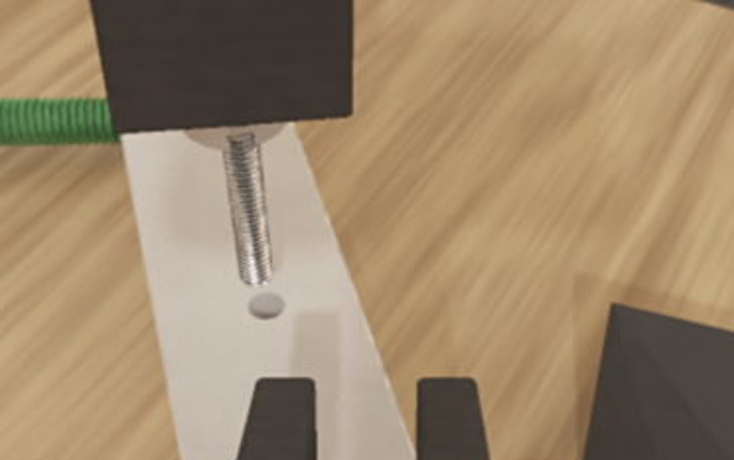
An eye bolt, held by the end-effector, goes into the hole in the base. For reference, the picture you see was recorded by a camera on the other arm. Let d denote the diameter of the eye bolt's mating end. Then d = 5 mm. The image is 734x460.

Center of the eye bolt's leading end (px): [256, 275]
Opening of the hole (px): [266, 305]
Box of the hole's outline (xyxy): [247, 292, 284, 319]
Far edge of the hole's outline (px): [265, 292]
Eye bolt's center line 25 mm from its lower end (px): [240, 139]
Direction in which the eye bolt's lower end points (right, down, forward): [-0.01, 0.69, 0.72]
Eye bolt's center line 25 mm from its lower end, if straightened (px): [243, 135]
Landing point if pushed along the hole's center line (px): [260, 316]

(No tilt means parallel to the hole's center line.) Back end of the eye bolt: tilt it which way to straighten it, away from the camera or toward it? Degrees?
Away from the camera, 2°

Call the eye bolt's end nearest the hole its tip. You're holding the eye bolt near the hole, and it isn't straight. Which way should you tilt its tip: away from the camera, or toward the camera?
toward

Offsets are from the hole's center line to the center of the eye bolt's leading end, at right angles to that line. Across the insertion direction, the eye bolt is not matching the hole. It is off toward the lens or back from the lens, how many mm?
Toward the lens, 2 mm.

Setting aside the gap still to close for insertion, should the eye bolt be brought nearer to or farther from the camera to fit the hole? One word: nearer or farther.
farther
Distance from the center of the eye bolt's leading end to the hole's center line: 2 mm
